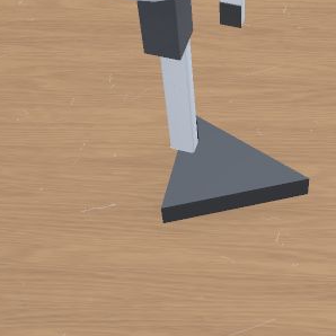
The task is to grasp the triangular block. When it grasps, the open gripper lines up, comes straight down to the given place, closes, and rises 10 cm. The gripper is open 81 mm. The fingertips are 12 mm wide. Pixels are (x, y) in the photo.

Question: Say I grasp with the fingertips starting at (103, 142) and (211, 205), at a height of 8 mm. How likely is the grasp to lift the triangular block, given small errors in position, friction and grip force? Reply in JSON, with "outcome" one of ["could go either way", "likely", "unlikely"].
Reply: {"outcome": "unlikely"}
